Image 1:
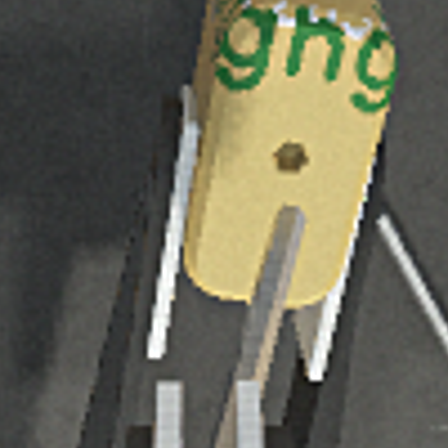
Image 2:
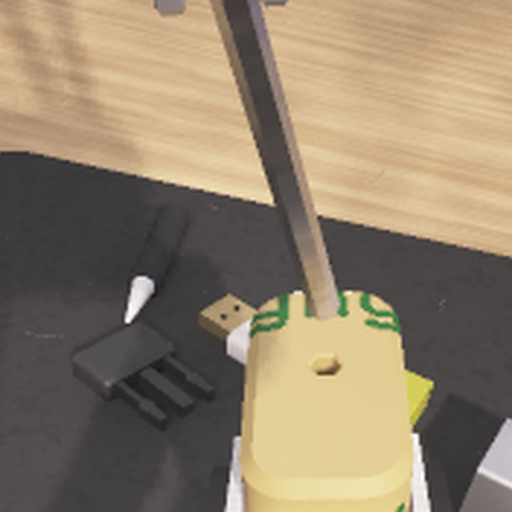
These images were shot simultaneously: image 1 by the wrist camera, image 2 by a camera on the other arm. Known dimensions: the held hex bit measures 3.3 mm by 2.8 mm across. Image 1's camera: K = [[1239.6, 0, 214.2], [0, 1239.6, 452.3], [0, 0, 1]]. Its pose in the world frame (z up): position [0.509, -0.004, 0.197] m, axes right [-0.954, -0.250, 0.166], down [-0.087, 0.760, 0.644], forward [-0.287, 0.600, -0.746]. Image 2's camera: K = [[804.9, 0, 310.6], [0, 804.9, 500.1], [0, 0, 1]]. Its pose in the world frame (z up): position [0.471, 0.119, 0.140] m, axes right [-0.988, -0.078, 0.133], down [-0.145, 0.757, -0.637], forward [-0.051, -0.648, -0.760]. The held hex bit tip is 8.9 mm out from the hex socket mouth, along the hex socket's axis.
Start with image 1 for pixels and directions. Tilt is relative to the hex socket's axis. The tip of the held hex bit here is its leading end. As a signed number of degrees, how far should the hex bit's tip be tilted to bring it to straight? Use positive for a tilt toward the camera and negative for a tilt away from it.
-9°
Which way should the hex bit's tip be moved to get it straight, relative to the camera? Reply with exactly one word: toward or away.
away
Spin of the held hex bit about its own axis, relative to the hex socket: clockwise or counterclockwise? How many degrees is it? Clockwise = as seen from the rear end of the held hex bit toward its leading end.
Unclear from this view: probably between 8° clockwise and 27° counterclockwise. A closer look or another angle would help.
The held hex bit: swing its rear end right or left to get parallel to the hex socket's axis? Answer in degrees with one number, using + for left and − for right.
-14
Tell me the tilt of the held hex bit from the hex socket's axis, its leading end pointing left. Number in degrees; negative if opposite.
-14
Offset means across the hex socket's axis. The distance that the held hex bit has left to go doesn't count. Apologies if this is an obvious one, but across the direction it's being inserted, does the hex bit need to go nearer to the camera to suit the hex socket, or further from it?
nearer
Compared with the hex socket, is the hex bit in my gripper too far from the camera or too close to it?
It's too far from the camera.
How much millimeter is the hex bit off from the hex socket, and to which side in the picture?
1 mm to the left
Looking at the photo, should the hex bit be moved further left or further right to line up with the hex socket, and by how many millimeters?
Further right, 1 mm
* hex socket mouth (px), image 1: [290, 157]
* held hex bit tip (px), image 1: [291, 215]
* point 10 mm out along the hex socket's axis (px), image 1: [296, 202]
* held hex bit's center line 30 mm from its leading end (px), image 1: [232, 434]
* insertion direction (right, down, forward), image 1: [-0.01, -0.62, 0.78]
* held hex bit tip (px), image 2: [325, 310]
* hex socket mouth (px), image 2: [325, 364]
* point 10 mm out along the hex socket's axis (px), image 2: [324, 288]
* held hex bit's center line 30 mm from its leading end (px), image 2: [243, 30]
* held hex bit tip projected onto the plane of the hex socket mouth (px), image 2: [326, 376]
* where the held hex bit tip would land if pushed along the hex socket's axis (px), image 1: [286, 176]
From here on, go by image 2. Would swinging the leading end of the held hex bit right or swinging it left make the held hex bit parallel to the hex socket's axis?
left
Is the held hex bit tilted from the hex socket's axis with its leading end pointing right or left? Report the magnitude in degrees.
right, 10°
